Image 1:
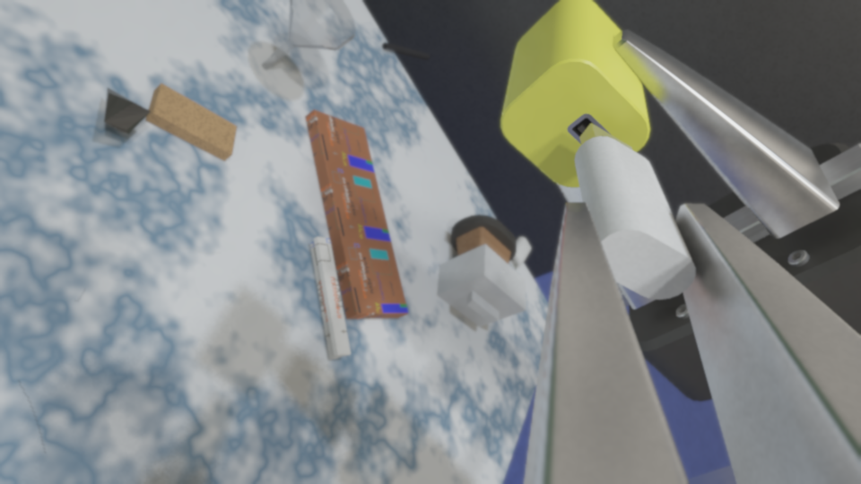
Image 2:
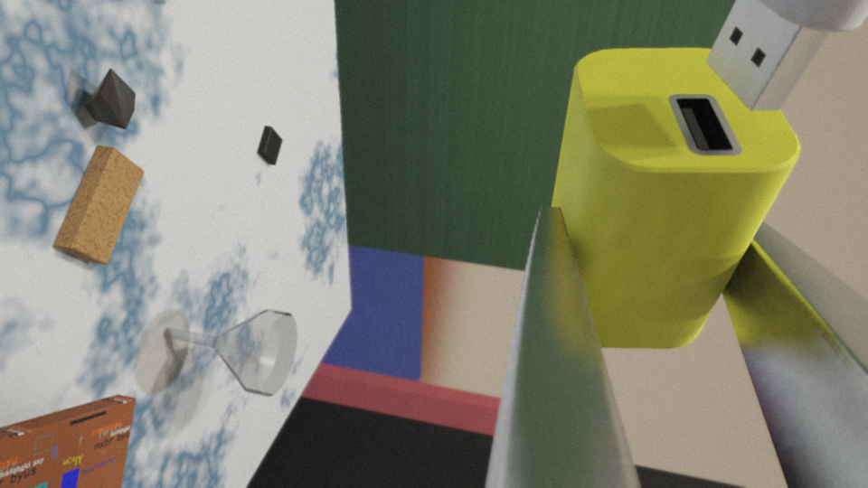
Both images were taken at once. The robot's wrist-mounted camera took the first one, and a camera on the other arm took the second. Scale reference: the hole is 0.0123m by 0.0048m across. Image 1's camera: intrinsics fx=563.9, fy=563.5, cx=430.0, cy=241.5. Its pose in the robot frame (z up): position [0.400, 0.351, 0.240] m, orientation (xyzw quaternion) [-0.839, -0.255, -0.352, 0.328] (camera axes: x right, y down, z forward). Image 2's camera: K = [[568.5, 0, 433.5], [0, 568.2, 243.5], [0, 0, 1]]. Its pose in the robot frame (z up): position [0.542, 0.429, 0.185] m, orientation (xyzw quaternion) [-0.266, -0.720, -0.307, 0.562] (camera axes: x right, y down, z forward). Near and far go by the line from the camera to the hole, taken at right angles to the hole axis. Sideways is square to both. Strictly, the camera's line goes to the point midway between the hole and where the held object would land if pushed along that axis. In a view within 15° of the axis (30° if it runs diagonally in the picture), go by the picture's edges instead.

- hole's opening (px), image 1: [595, 138]
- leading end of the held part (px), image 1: [605, 142]
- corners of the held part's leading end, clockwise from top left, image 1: [591, 122], [632, 147], [619, 161], [579, 137]
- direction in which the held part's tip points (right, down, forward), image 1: [0.12, -0.57, 0.81]
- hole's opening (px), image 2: [703, 123]
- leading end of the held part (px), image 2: [740, 85]
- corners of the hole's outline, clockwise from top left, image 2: [675, 98], [708, 98], [734, 150], [697, 150]
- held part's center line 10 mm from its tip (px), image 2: [780, 14]
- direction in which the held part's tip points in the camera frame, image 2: [-0.10, 0.67, 0.73]
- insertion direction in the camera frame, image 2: [0.03, 0.67, 0.74]
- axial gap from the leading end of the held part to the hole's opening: 5.8 mm
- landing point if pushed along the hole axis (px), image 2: [725, 121]
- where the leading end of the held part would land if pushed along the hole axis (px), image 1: [604, 130]
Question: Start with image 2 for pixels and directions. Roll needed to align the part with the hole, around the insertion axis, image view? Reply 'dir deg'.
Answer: cw 12
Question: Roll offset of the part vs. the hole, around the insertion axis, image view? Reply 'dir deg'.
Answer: ccw 12
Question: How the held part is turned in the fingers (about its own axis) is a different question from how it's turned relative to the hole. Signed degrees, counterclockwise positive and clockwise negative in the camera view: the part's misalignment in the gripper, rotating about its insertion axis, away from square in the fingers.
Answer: -30°
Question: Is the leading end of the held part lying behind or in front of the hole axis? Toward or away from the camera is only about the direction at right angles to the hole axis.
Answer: behind
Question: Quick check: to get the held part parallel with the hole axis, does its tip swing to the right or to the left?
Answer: right
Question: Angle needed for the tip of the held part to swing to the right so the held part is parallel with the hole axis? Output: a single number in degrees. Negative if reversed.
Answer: 7
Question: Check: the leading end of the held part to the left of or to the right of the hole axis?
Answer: right
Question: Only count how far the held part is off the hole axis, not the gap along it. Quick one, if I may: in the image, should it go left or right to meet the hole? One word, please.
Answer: left
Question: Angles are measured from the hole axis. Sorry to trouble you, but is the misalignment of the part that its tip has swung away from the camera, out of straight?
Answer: No
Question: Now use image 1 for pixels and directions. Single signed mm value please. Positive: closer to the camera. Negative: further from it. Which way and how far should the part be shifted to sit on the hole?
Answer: -2.2
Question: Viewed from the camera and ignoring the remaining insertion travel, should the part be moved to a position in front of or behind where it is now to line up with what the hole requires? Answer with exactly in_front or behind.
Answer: behind
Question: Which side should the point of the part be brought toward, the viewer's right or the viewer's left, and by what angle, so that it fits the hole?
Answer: The viewer's right, 6°
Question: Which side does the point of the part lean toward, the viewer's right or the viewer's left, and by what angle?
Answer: The viewer's left, 6°
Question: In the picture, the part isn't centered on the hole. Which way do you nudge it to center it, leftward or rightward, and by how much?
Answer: Leftward, 2.3 mm
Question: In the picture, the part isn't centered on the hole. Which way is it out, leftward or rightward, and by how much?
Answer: Rightward, 2.3 mm
